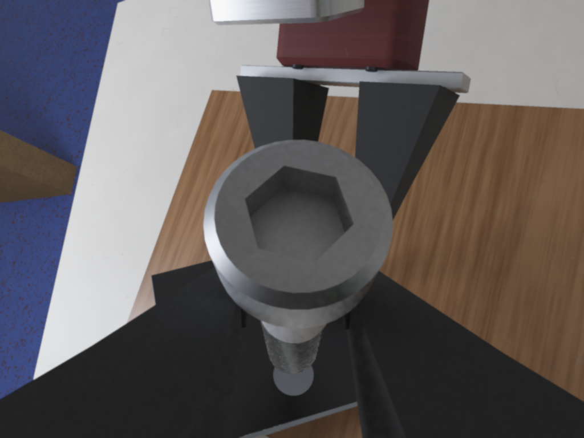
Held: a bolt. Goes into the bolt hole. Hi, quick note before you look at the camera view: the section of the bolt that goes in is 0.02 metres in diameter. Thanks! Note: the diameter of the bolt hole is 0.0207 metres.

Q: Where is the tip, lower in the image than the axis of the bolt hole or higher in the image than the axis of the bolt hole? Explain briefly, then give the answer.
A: Tip at (292, 349), bolt hole at (293, 373)
Gap along the axis ≈ 52.3 mm
Pushed straight in, it lands at (291, 368)
Its miss has a component of 5.7 px up in the image
Scale that way ≈ 2.05 px/mm
Offset = 5.7 / 2.05 = 2.8 mm
Answer: higher
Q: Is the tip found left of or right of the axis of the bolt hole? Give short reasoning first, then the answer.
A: Tip at (292, 349), bolt hole at (293, 373)
Gap along the axis ≈ 52.3 mm
Pushed straight in, it lands at (291, 368)
Its miss has a component of 1.9 px left
Scale that way ≈ 1.96 px/mm
Offset = 1.9 / 1.96 = 1.0 mm
Answer: left
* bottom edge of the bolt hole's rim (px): (293, 395)
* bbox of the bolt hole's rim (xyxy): [273, 353, 313, 395]
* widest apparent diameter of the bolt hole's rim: 43 px
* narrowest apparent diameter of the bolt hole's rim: 40 px
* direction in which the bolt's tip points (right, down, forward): [-0.01, 0.44, 0.90]
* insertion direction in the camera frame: [-0.01, 0.44, 0.90]
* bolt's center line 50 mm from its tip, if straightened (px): (293, 320)
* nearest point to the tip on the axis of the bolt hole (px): (294, 356)
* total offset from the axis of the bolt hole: 3.0 mm
